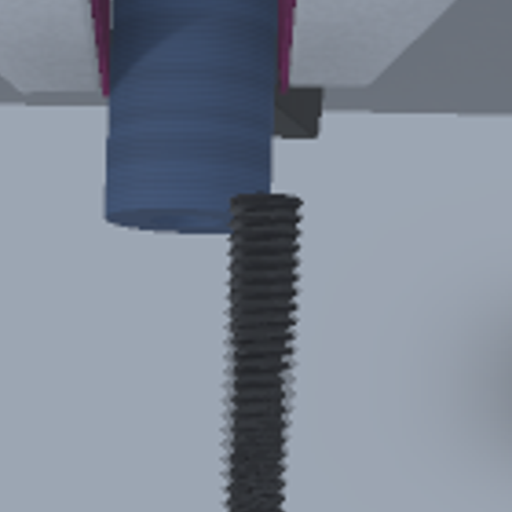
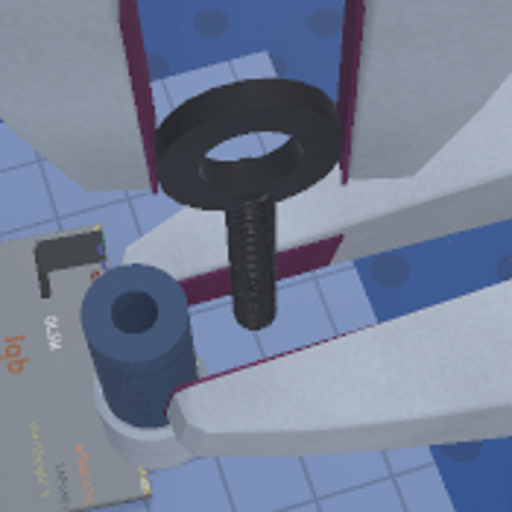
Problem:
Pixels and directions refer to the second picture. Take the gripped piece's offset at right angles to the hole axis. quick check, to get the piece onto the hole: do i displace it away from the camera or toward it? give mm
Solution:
away from the camera, 2 mm
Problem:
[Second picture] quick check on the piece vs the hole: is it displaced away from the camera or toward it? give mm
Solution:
toward the camera, 2 mm
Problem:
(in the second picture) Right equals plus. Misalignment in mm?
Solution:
16 mm
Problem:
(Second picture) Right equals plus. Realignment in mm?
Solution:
-16 mm
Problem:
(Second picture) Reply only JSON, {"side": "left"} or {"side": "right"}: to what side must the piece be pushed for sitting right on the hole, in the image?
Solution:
{"side": "left"}
